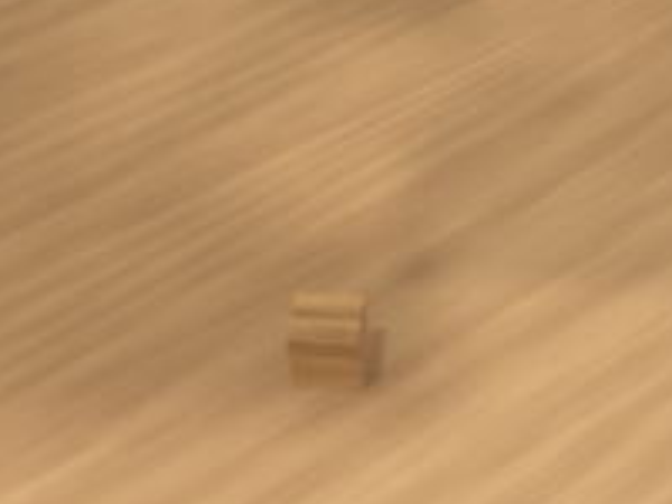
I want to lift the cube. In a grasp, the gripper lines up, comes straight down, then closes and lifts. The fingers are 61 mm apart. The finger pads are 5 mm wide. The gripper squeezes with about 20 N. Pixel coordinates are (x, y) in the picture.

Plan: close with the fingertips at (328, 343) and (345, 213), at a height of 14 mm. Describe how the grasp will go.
A finger hits the cube on the way in.
